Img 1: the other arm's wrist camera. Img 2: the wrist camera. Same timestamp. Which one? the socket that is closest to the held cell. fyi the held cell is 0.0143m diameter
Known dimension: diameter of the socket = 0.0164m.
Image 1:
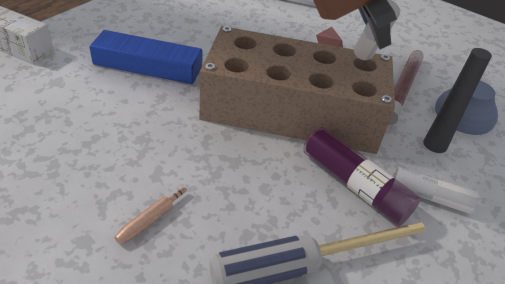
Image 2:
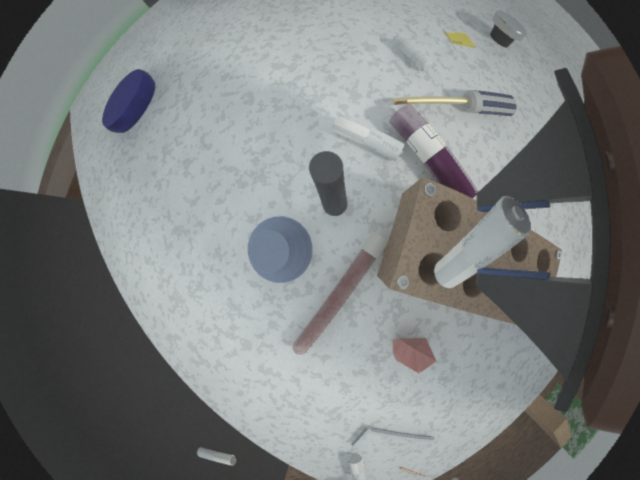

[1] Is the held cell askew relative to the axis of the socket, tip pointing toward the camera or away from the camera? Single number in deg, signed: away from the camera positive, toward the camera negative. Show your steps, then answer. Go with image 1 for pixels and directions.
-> Tip at (364, 51)
10 mm back along its center line: (368, 43)
If it were straight, that would be at (367, 38)
The difference has a component of 3.5 px toward the camera
At about 0.77 px/mm, that's 3.5 / 0.77 = 4.5 mm
Its back end leans asin(4.5 / 10) = 27° that way, so its tip points away from the camera
So: 27

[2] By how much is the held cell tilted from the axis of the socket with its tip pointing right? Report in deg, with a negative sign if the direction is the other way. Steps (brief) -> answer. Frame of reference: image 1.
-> Tip at (364, 51)
10 mm back along its center line: (368, 43)
If it were straight, that would be at (367, 38)
The difference has a component of 2.1 px right
At about 1.52 px/mm, that's 2.1 / 1.52 = 1.4 mm
Its back end leans asin(1.4 / 10) = 8° that way, so its tip points left
So: -8
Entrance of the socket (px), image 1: (365, 64)
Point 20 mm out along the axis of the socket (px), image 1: (372, 39)
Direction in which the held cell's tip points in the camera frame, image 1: [-0.06, 0.29, 0.95]
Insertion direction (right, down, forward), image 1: [-0.09, 0.71, 0.70]
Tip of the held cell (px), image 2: (447, 273)
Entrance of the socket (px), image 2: (433, 268)
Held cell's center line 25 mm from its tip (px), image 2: (476, 250)
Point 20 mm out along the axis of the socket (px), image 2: (450, 274)
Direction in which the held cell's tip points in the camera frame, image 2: [0.01, 0.47, 0.88]
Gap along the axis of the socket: 10.0 mm
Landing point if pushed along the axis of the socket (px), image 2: (438, 270)
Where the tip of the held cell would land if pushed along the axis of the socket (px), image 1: (360, 63)

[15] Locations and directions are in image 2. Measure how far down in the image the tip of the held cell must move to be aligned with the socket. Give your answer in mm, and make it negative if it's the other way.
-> -0.2

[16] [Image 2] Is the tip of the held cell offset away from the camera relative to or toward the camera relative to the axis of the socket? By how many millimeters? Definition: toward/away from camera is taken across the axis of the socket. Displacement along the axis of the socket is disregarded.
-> 3.4 mm away
